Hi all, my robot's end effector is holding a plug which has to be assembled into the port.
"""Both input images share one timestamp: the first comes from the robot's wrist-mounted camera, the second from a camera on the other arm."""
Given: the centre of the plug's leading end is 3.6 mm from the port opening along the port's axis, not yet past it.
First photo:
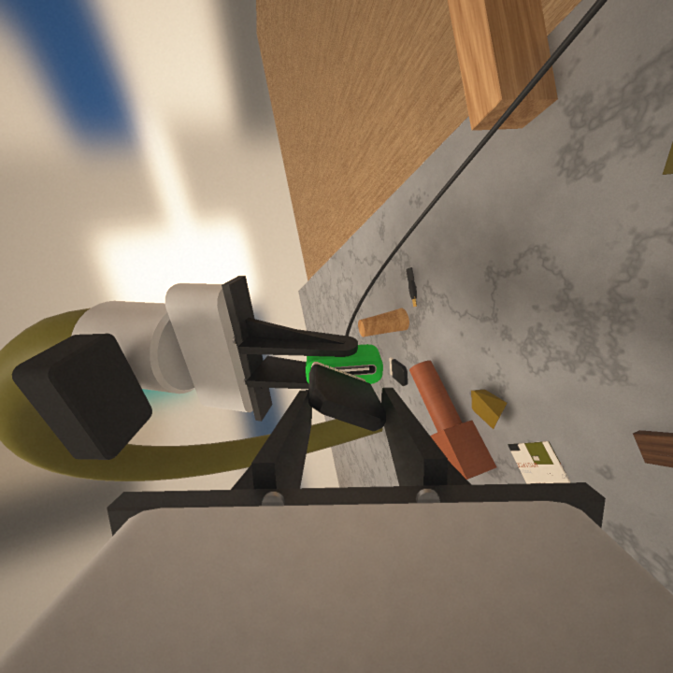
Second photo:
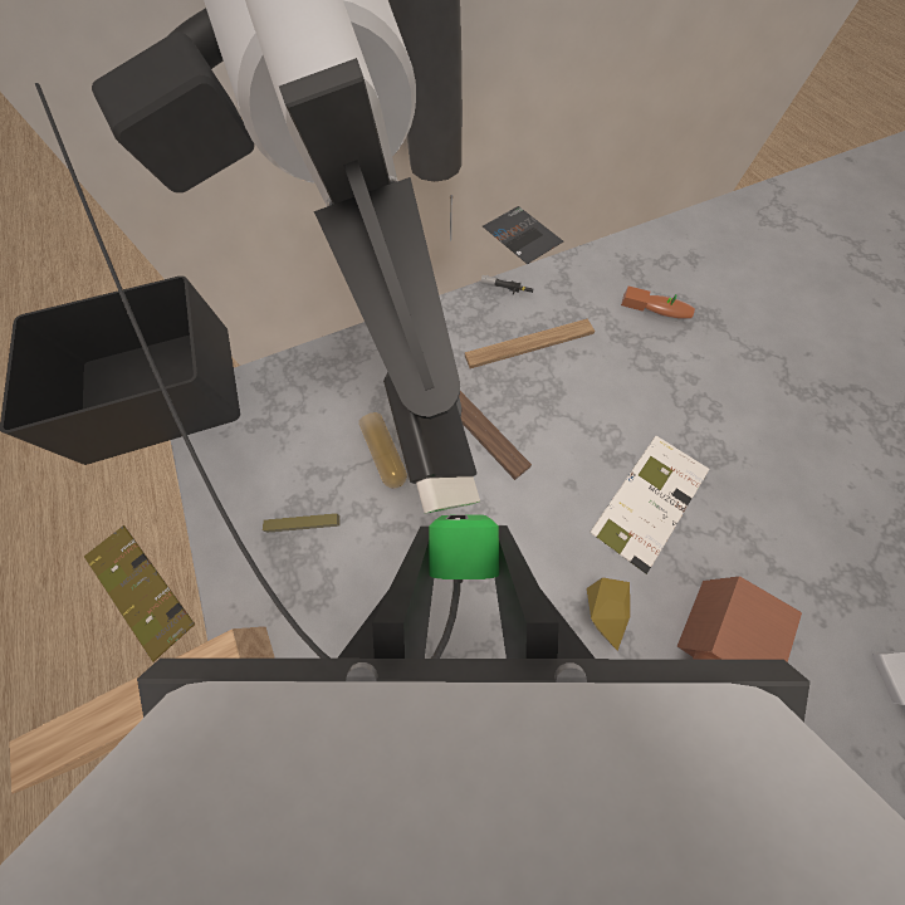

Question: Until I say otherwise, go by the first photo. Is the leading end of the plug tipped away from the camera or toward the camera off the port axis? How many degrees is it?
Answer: away, 15 degrees
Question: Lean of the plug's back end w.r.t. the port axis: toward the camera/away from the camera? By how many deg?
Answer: toward, 15 degrees
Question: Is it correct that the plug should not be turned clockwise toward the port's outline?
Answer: Yes
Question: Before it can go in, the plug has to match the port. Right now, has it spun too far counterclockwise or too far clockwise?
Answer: clockwise
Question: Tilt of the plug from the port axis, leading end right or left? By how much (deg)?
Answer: left, 4 degrees
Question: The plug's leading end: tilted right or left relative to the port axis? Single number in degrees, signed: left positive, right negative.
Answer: 4
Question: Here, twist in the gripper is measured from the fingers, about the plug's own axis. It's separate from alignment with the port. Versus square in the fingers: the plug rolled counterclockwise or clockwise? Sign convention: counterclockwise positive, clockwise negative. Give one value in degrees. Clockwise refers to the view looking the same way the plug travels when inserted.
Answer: -25
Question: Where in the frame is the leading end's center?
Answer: (338, 374)
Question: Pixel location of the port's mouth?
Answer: (347, 371)
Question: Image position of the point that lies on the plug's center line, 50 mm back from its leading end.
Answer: (350, 414)
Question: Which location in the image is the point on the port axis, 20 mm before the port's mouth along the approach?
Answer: (350, 391)
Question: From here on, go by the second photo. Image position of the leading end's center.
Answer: (455, 507)
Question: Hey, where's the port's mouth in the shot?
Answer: (457, 517)
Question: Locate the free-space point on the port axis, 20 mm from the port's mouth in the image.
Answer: (456, 461)
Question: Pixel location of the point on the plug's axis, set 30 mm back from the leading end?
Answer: (432, 426)
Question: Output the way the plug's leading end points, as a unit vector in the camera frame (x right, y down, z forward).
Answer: [0.27, 0.94, -0.19]
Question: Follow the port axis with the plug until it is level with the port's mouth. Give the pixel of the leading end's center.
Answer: (455, 517)
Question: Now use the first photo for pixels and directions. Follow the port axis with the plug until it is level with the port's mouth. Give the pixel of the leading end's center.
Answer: (338, 370)
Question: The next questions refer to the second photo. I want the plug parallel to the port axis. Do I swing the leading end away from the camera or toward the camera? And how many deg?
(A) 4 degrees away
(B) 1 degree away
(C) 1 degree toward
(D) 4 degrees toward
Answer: A
